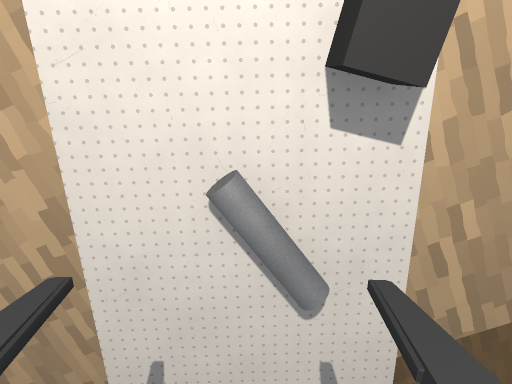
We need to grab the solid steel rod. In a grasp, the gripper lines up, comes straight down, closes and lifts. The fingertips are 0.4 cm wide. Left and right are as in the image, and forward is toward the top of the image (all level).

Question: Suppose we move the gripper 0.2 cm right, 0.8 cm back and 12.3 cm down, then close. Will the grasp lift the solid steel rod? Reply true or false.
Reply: false

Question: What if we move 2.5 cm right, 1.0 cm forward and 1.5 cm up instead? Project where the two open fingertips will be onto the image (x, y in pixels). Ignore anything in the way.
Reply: (127, 282) and (470, 285)

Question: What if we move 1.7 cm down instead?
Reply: (94, 257) and (354, 259)
